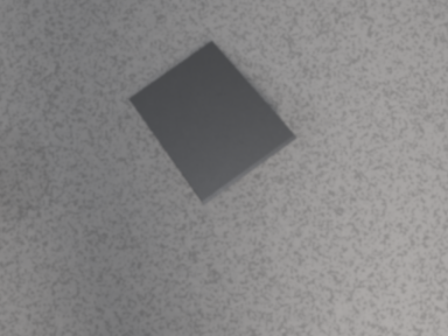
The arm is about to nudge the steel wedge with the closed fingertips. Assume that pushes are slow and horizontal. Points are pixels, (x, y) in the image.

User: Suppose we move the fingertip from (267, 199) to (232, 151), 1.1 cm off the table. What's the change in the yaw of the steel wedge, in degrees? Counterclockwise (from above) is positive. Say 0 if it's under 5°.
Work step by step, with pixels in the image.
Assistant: In the image, it goes mostly up.
The center of mass is at (216, 131).
The push's line passes through the center of mass.
Pushing up, through the center of mass, slides it with almost no turn.
Answer: 0
